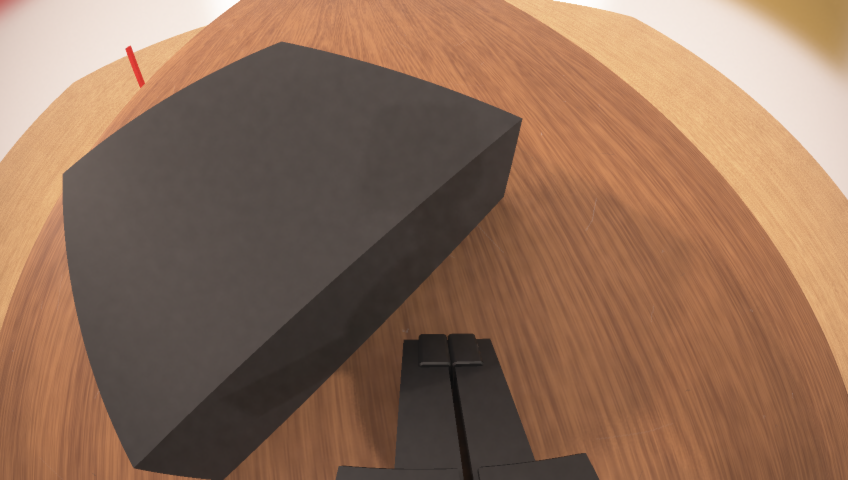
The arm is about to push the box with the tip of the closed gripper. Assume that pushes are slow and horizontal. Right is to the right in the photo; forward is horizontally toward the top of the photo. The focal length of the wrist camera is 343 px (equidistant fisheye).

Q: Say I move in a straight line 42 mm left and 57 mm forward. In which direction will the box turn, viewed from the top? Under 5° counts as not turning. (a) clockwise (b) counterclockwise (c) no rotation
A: b

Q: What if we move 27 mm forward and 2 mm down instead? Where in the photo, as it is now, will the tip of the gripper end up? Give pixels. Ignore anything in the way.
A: (443, 289)

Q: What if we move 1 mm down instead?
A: (445, 354)

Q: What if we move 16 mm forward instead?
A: (444, 312)
